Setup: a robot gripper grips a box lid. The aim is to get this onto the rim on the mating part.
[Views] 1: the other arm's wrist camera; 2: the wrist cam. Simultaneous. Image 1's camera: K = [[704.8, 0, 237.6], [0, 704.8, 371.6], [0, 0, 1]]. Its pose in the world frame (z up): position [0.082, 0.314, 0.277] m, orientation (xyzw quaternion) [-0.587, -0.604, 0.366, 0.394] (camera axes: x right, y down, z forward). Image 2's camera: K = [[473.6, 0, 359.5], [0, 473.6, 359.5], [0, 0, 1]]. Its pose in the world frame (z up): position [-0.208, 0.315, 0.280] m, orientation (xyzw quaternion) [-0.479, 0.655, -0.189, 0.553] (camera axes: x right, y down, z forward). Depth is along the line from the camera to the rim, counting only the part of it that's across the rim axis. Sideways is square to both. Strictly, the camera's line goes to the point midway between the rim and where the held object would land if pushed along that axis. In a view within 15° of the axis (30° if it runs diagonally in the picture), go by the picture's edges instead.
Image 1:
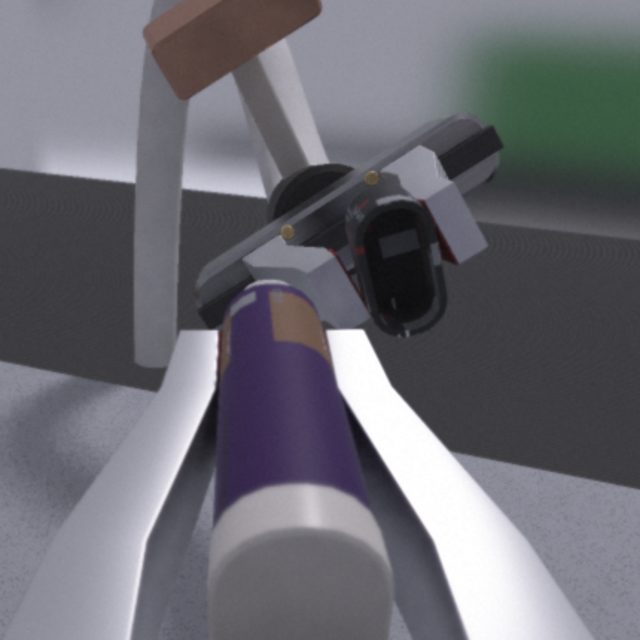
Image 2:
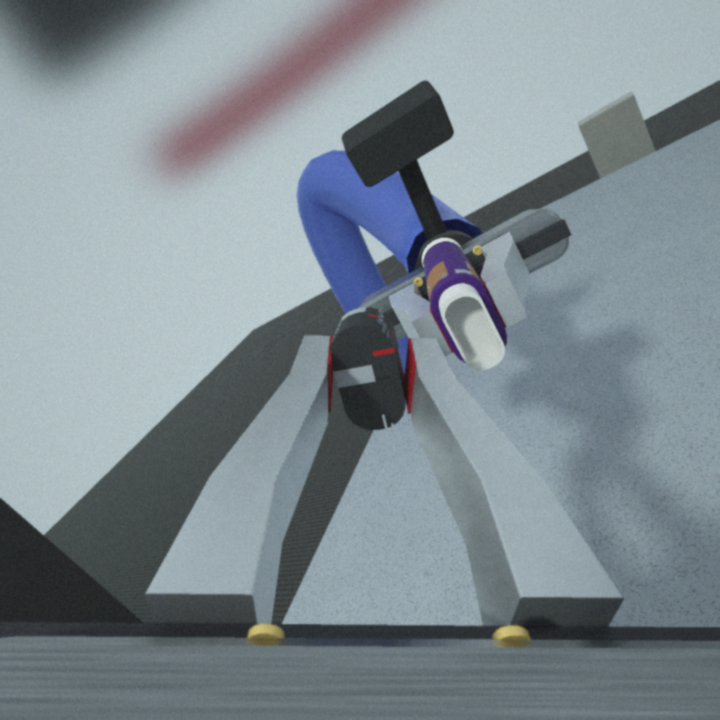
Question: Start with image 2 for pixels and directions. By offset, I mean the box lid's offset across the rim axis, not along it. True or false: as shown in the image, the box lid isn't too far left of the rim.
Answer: False
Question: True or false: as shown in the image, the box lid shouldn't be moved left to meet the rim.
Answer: True
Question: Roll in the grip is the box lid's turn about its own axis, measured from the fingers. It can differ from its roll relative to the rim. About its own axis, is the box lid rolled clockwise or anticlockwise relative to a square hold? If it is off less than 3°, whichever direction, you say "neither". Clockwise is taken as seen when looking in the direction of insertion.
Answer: Anticlockwise
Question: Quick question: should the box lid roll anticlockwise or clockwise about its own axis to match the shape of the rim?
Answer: Anticlockwise
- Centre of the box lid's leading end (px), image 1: (402, 272)
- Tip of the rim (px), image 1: (268, 342)
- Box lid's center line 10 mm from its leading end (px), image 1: (393, 258)
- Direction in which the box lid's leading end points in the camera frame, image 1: [0.00, 0.44, -0.90]
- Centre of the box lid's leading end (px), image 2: (371, 357)
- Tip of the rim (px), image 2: (473, 332)
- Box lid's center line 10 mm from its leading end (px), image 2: (369, 370)
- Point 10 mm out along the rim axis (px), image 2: (477, 343)
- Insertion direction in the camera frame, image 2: [0.08, -0.40, 0.91]
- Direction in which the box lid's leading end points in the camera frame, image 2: [0.08, -0.40, 0.91]
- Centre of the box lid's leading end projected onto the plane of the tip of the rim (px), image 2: (373, 343)
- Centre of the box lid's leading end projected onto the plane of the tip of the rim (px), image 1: (414, 290)
